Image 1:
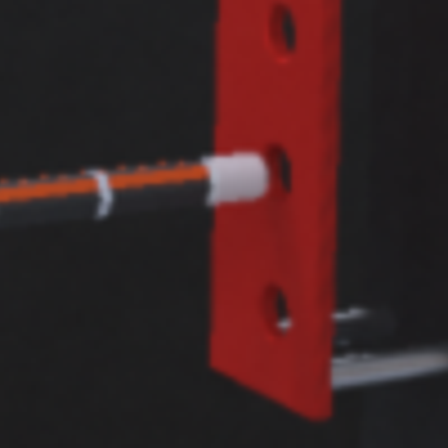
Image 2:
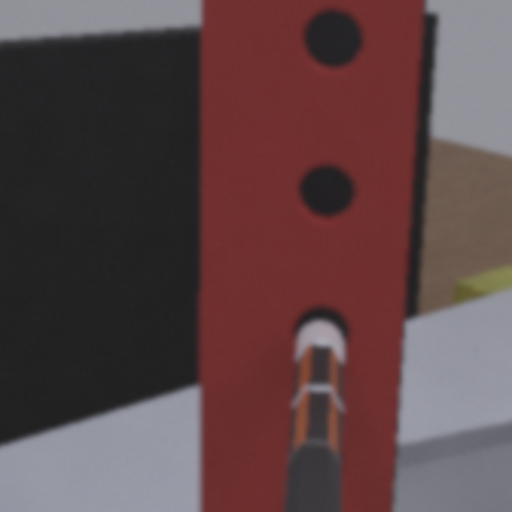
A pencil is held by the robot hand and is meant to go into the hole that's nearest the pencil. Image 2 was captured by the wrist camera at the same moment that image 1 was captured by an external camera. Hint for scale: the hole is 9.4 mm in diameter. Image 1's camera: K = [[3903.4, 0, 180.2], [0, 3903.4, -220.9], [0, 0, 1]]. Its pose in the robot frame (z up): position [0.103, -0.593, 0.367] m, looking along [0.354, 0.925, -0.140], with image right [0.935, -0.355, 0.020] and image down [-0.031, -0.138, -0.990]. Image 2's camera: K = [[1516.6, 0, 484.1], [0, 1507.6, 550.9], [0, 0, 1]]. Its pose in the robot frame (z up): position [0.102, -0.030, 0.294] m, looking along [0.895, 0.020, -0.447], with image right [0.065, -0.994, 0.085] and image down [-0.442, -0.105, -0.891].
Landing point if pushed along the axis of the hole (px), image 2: (320, 335)
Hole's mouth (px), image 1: (276, 172)
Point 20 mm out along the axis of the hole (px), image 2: (320, 374)
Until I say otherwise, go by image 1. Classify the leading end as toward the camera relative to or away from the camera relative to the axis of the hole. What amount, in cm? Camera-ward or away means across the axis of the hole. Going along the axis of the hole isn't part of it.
Away, 0.02 cm
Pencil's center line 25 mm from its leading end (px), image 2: (317, 393)
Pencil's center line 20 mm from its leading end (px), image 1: (157, 187)
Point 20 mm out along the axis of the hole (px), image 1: (173, 184)
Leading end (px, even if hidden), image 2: (320, 340)
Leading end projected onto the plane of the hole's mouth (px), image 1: (275, 173)
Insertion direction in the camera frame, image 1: [0.87, -0.05, 0.49]
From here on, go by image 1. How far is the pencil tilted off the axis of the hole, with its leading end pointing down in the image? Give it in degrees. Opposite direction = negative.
0
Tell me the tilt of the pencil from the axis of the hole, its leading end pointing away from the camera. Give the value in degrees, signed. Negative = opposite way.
0
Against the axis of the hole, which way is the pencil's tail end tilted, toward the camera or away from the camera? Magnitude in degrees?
0°
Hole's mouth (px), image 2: (321, 334)
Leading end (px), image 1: (259, 175)
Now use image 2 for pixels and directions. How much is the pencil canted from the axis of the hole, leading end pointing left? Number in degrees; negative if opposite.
0
